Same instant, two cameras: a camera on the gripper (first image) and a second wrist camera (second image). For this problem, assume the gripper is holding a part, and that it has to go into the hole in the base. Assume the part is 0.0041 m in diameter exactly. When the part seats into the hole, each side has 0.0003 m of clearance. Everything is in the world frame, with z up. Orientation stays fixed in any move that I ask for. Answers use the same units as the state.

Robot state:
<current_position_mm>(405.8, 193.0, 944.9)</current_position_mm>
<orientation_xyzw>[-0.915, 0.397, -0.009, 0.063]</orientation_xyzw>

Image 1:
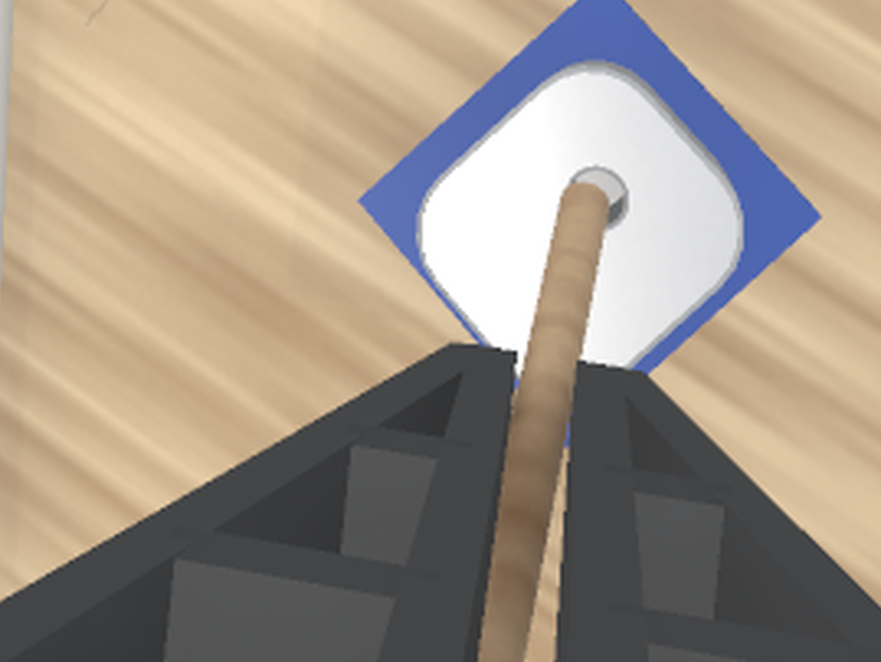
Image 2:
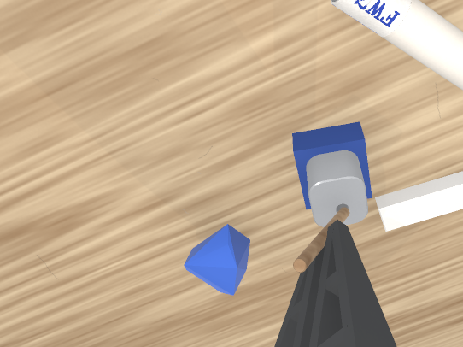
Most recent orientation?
[-0.915, 0.397, -0.009, 0.063]

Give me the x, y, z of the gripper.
(405.8, 193.0, 944.9)

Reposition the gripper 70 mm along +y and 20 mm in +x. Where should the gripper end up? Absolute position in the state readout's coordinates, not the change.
(425.8, 263.0, 944.9)
